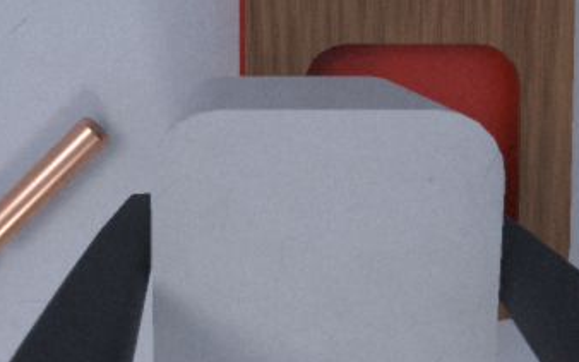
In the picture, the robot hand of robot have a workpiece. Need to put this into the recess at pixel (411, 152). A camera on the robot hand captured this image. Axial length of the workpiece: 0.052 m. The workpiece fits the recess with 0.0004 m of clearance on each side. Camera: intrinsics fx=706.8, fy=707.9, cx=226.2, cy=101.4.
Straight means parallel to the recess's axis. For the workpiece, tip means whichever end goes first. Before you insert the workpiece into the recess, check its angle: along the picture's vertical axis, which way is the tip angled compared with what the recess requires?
Up

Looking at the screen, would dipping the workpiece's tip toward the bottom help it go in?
Yes

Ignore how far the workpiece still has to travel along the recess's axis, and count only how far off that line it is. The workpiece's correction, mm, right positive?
31.5 mm

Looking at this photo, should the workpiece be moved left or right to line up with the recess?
It should be moved right.

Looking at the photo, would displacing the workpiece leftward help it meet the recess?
No

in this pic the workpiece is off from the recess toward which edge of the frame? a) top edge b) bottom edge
b

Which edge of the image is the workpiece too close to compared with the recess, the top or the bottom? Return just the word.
bottom
